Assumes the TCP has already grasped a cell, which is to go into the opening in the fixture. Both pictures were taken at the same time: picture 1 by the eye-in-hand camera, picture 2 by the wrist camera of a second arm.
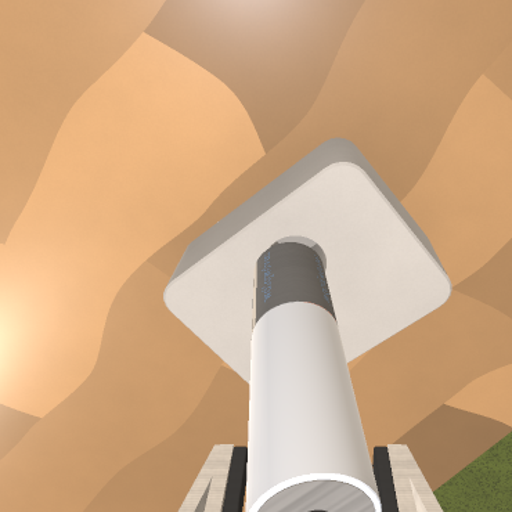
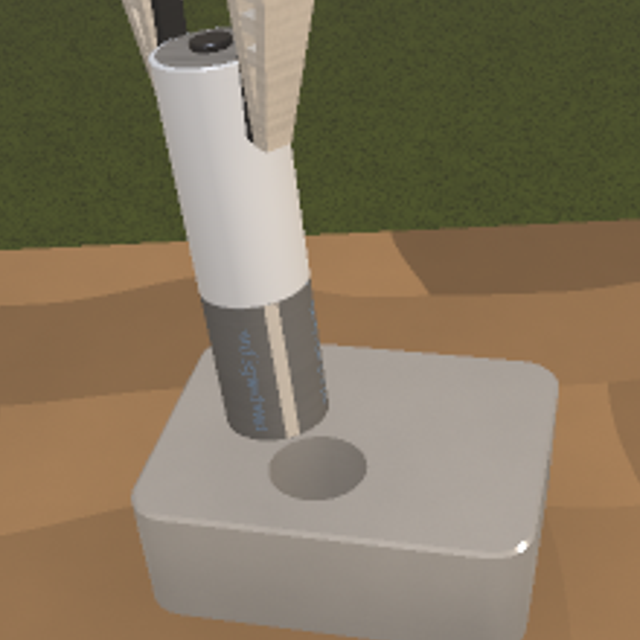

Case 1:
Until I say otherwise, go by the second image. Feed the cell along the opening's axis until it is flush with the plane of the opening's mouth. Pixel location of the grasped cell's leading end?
(286, 489)
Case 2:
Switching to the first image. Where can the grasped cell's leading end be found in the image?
(289, 272)
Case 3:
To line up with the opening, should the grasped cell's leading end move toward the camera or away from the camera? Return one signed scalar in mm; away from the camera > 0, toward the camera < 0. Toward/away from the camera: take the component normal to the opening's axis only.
9
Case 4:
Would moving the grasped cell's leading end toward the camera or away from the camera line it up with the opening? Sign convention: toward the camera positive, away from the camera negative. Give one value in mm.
-9
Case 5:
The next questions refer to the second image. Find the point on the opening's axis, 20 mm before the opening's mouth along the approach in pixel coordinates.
(311, 393)
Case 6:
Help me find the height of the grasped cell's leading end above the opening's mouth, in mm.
21 mm
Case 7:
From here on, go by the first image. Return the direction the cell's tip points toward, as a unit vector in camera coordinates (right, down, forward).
[-0.10, -0.34, 0.94]
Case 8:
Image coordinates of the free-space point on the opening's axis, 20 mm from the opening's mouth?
(293, 298)
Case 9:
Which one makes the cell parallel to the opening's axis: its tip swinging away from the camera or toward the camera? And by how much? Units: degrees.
toward, 0.7 degrees
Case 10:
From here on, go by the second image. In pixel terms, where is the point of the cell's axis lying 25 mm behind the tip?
(257, 300)
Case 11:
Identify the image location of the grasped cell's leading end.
(278, 412)
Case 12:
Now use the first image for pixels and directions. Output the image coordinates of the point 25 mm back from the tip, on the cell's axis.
(294, 327)
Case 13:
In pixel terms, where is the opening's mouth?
(295, 263)
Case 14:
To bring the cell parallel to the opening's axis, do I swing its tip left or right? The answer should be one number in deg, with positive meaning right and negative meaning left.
5.8
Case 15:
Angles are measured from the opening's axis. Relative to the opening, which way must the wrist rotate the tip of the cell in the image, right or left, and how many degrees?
Right, 5.8 degrees
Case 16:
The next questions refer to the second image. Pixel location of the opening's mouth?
(317, 467)
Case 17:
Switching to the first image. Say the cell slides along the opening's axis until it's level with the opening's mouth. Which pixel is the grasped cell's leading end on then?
(291, 239)
